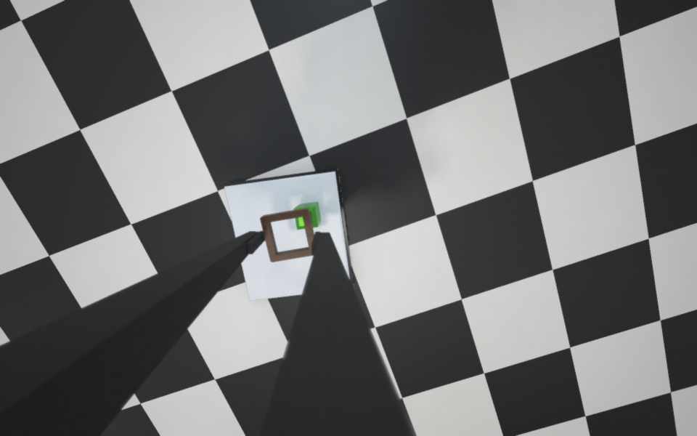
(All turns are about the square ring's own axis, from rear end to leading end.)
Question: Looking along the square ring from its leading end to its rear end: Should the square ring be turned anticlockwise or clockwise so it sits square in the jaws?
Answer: anticlockwise

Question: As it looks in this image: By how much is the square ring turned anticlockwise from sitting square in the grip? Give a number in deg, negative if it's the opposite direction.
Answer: 10.7
